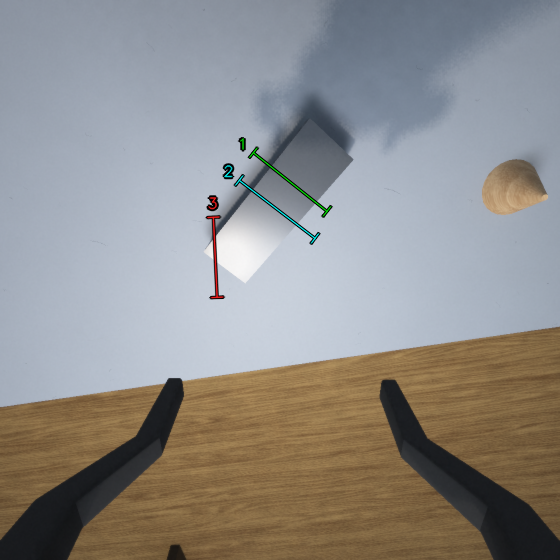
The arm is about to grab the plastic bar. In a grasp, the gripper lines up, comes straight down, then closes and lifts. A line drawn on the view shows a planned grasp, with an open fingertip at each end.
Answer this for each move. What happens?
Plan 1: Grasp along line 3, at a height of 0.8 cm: A finger catches its edge, and pushes it aside.
